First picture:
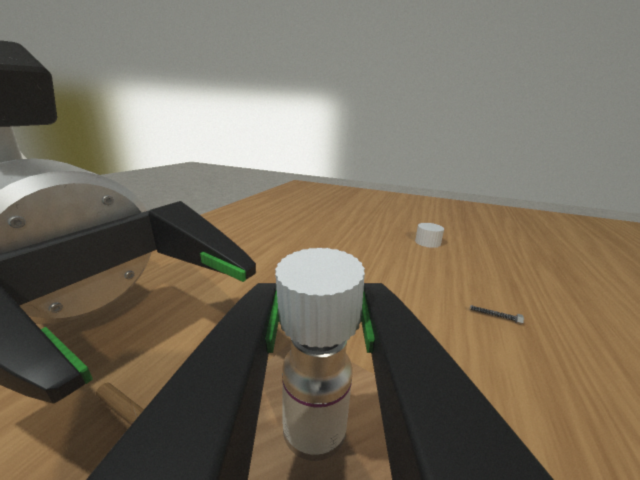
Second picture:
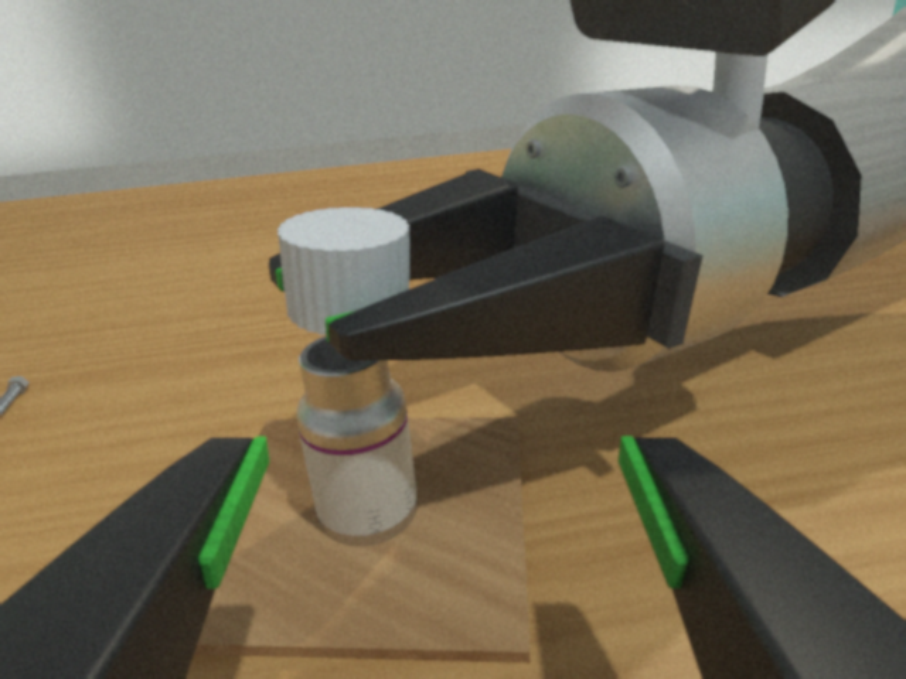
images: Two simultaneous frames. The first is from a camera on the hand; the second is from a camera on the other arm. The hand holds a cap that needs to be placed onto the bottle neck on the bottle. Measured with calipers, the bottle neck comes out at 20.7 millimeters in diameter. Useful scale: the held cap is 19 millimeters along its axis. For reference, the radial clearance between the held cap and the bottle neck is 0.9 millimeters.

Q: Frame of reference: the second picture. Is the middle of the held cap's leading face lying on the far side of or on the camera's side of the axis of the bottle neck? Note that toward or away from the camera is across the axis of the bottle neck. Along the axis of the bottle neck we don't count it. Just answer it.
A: Far side

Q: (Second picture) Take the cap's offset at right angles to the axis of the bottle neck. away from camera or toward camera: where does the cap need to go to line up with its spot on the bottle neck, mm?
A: toward camera, 1 mm

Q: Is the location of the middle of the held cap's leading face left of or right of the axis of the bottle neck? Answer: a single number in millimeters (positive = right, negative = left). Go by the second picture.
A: 3

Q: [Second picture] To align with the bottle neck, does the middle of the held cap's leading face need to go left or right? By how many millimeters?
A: 3 mm left

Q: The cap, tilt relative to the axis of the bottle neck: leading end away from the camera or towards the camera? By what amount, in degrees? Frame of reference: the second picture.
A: 1° away
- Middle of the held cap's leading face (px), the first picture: (320, 316)
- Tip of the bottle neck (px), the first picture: (319, 334)
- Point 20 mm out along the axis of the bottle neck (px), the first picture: (321, 287)
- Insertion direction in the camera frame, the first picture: [-0.04, 0.92, 0.38]
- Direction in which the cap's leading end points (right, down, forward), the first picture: [0.00, 0.90, 0.44]
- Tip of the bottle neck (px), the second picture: (342, 351)
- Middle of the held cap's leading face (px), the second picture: (349, 307)
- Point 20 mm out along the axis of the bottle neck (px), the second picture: (330, 273)
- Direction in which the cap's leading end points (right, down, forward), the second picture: [-0.01, 0.87, 0.49]
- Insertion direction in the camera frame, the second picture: [0.06, 0.87, 0.49]
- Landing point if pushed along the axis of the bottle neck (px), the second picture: (355, 347)
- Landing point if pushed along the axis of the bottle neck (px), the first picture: (318, 340)
